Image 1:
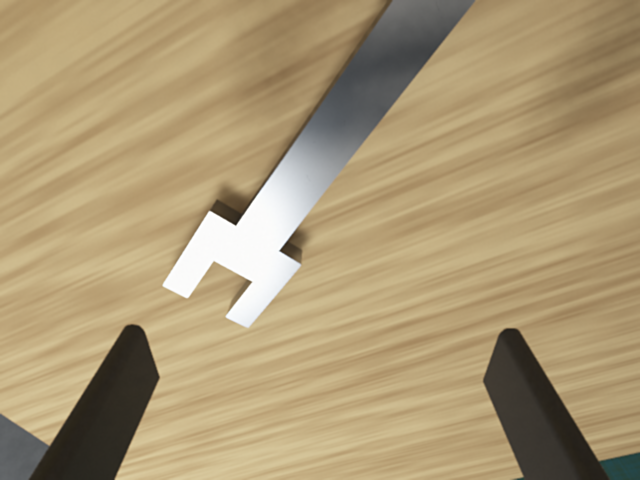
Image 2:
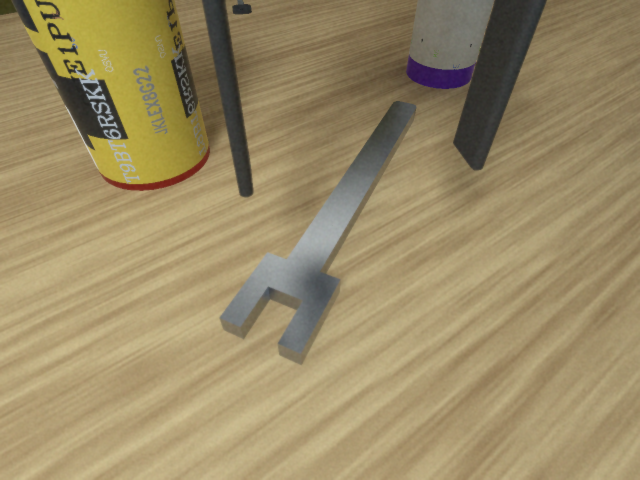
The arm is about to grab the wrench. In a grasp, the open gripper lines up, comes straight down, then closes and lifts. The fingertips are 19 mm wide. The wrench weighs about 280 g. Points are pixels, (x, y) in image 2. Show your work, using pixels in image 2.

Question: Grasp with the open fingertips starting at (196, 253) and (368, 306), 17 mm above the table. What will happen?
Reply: Way in: clear.
Between the pads: nothing. They close 8 mm short of it.
Answer: The fingers miss it, and close on air.
